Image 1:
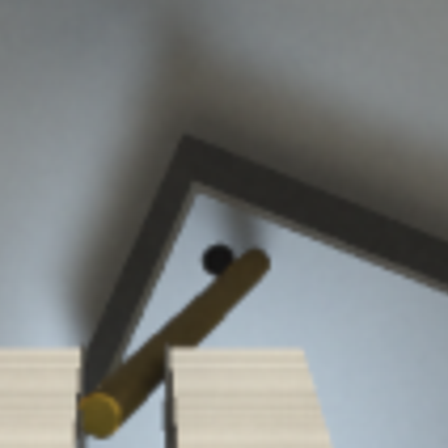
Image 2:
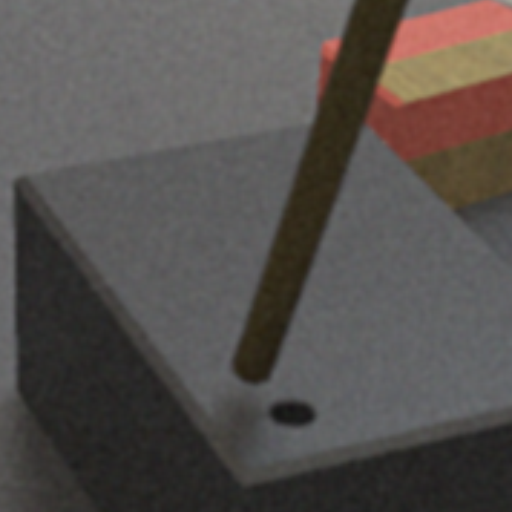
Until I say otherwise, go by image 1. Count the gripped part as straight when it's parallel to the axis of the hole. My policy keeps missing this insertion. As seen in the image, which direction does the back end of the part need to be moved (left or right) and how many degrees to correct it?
Right, 15.6 degrees
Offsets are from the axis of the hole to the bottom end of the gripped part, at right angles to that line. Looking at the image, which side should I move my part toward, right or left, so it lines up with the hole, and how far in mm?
Left, 5.1 mm
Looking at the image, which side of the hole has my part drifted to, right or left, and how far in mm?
Right, 5.1 mm
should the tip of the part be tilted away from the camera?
no
